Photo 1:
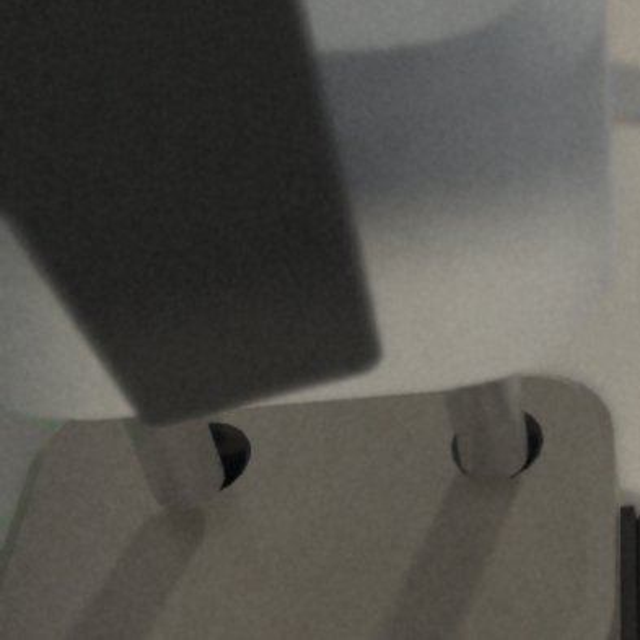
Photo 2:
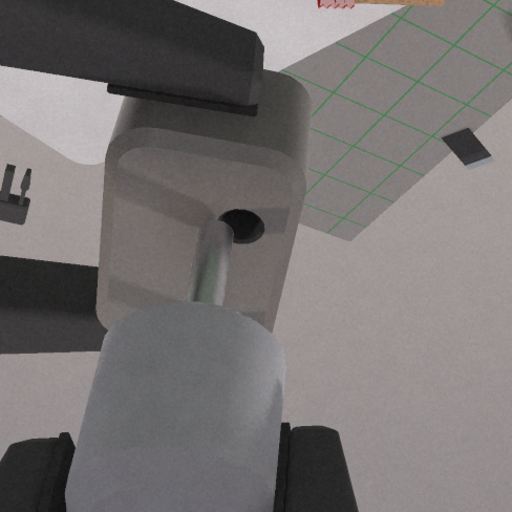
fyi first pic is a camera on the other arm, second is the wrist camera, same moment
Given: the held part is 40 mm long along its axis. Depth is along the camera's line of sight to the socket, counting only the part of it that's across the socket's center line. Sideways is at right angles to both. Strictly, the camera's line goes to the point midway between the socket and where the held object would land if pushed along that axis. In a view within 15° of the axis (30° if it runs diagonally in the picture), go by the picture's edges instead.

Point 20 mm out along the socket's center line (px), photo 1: [283, 239]
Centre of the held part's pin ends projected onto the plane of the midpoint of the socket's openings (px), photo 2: [213, 276]
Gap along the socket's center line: 0.9 mm

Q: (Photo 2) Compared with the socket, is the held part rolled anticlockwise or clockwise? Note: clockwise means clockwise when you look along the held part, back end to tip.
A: Anticlockwise

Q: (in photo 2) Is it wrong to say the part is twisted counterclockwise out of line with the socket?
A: No
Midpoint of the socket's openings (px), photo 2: [230, 278]

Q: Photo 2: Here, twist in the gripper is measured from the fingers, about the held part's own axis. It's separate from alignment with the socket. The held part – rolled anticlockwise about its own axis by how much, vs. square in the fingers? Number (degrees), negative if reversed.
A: -12
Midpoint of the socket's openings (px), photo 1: [351, 451]
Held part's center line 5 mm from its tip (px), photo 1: [331, 424]

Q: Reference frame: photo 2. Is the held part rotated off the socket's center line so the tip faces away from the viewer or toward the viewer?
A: Toward

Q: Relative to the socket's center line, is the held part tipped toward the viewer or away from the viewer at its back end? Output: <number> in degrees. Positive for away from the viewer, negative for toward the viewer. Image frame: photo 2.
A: 2

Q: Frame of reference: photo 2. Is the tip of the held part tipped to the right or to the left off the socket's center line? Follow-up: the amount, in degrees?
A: 0 deg
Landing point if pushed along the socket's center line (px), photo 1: [346, 479]
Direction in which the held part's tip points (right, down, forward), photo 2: [-0.05, -0.70, 0.71]
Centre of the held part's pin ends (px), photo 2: [213, 280]
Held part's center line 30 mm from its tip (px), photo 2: [180, 481]
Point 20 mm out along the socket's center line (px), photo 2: [213, 398]
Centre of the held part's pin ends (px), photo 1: [344, 471]

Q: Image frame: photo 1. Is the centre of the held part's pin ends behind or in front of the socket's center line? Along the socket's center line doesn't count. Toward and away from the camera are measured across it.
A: In front
